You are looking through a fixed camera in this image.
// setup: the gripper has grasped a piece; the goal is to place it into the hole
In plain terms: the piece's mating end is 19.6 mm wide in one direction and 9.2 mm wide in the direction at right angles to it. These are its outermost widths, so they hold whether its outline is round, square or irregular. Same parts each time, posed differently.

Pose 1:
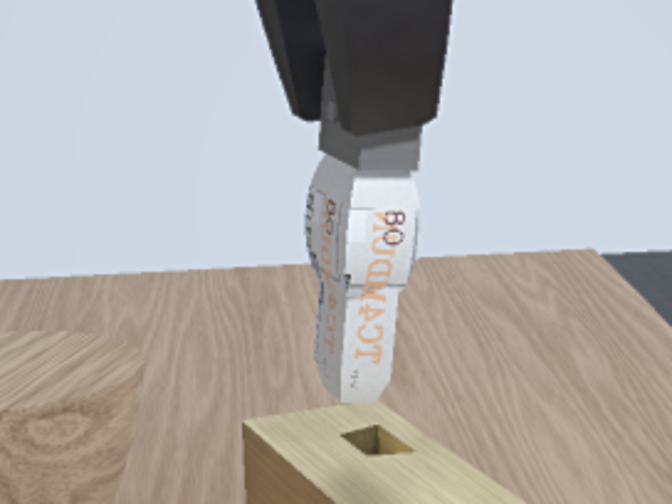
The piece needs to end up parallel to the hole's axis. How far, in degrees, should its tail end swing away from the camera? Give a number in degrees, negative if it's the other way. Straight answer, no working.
0
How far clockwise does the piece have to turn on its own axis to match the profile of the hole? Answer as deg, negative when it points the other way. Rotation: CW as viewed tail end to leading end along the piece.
0
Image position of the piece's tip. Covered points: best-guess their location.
x=347, y=394
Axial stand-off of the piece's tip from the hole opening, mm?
11 mm

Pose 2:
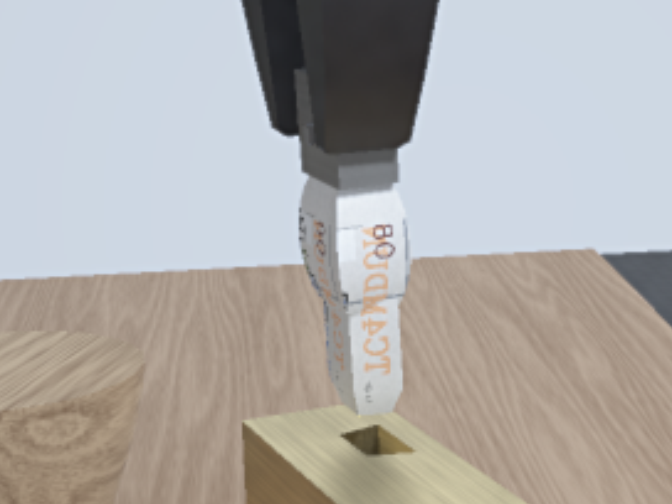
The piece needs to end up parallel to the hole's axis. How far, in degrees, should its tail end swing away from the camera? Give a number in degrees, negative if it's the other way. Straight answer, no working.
1
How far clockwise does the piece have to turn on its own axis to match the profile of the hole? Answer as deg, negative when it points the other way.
-1
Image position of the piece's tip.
x=364, y=406
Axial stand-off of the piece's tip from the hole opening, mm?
7 mm

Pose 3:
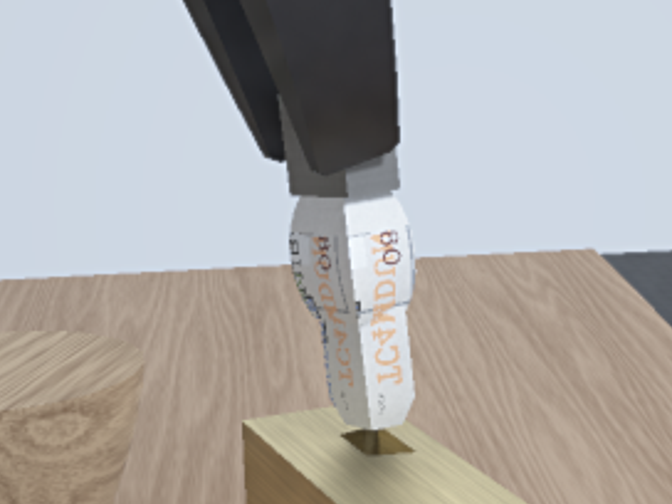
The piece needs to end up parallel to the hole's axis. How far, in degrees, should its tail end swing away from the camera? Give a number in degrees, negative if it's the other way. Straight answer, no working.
-5
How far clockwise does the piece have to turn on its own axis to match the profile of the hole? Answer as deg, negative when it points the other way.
11
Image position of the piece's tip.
x=371, y=423
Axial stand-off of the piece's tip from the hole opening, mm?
3 mm

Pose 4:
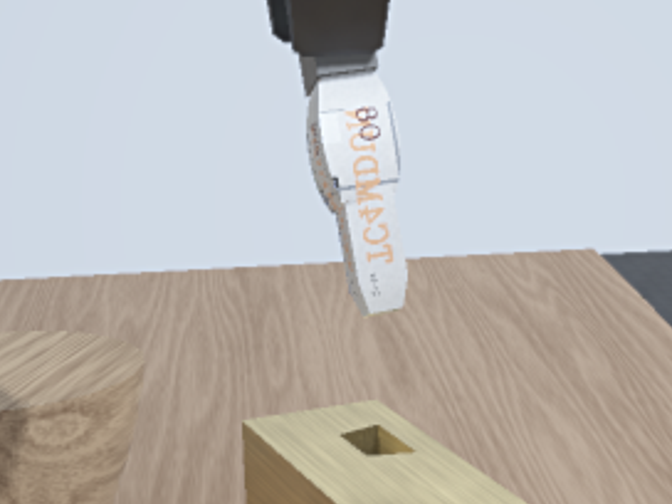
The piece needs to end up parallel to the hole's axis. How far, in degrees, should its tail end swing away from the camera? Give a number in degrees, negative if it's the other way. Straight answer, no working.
-17
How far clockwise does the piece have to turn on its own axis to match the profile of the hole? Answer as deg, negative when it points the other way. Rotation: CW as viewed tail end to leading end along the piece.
-12
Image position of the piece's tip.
x=382, y=312
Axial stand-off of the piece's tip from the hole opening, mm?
26 mm

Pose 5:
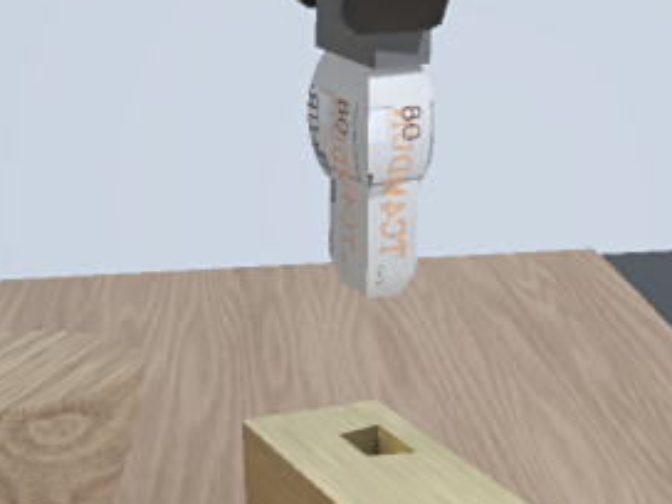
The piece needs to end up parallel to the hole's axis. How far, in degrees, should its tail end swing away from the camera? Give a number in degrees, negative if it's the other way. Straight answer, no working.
6
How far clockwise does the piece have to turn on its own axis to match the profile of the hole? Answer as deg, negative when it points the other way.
9
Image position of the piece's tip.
x=367, y=287
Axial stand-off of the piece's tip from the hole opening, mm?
31 mm

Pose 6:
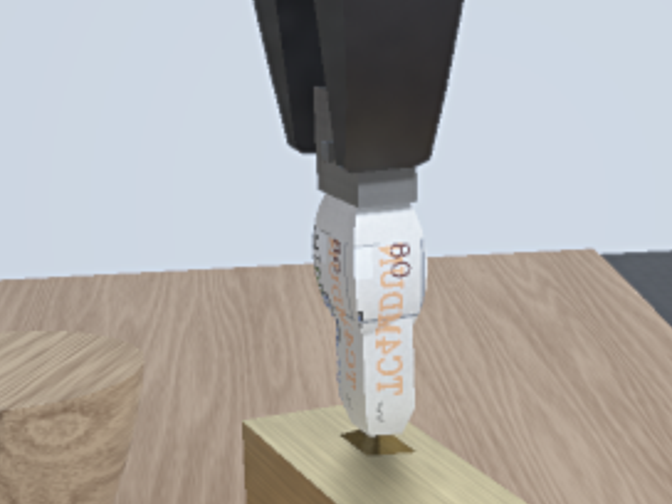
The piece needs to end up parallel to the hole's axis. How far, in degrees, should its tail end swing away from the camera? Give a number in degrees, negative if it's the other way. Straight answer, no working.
0
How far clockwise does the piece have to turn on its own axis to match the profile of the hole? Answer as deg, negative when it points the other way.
0
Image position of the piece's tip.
x=374, y=426
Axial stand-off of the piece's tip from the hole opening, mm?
3 mm

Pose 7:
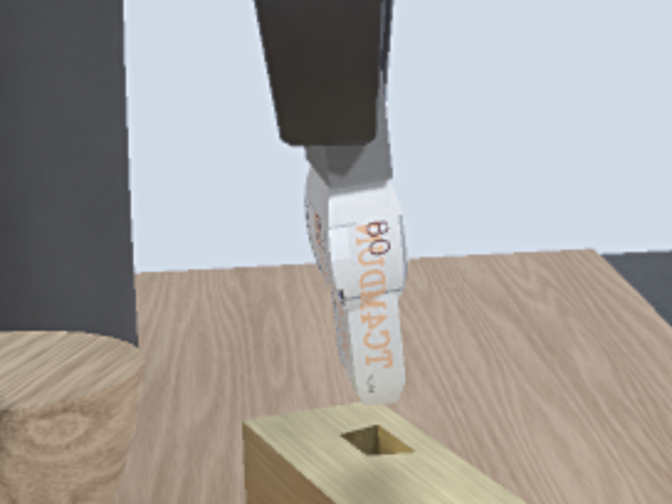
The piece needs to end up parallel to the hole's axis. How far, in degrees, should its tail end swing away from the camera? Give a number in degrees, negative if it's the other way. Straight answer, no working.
7
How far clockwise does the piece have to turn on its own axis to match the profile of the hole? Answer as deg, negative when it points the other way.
-9
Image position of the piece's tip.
x=373, y=393
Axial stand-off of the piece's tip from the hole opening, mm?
10 mm

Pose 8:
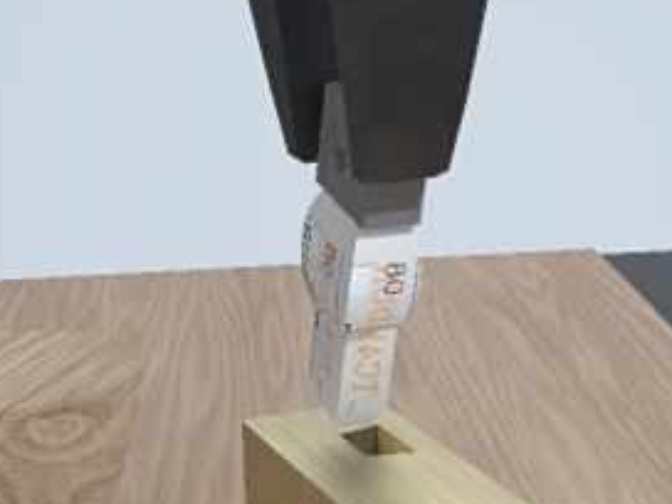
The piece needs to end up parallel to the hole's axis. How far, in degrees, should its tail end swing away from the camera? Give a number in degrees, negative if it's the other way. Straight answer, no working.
14
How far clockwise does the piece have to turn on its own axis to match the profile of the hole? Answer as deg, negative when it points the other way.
3
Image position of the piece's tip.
x=341, y=411
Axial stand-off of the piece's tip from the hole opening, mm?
5 mm
